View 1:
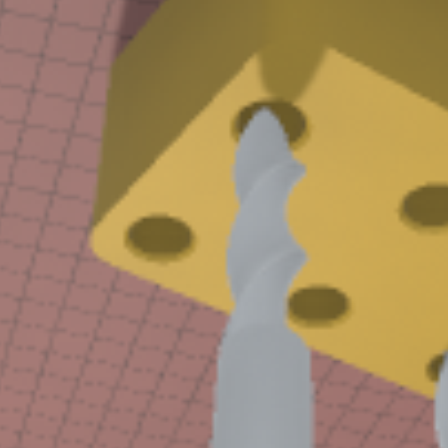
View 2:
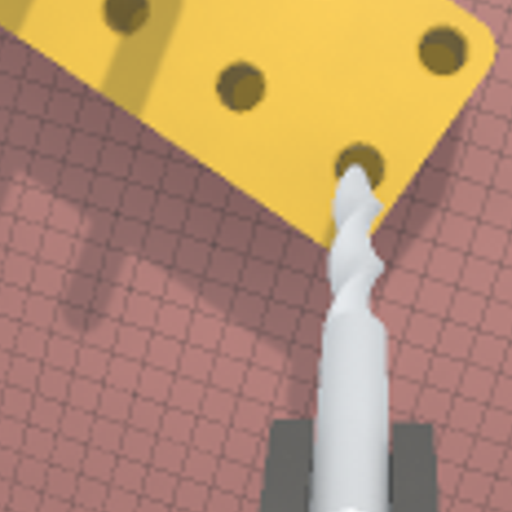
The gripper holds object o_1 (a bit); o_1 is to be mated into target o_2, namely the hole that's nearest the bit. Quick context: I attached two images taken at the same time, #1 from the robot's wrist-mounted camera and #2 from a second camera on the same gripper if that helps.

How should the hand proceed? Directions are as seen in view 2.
Tilt the bit's rear end 23° toward the top of the picture, pivoting on its leading end. Move the bit 4.1 mm toward the top of the picture. Then guide it straight in.

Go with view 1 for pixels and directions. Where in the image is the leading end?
[270, 140]

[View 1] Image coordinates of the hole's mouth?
[271, 128]

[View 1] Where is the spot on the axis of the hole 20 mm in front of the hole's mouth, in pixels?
[270, 211]

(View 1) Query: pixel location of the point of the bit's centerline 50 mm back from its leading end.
[267, 278]

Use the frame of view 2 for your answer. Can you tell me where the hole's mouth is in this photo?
[359, 169]

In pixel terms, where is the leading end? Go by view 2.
[358, 185]

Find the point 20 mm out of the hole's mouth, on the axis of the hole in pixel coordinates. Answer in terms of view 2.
[358, 170]

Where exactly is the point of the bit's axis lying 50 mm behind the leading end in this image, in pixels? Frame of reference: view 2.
[356, 280]

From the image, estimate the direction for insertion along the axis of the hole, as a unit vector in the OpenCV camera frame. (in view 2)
[0.04, -0.15, 0.99]

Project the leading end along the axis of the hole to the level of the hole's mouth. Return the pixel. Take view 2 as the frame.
[359, 185]

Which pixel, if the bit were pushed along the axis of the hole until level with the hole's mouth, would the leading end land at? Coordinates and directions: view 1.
[271, 112]
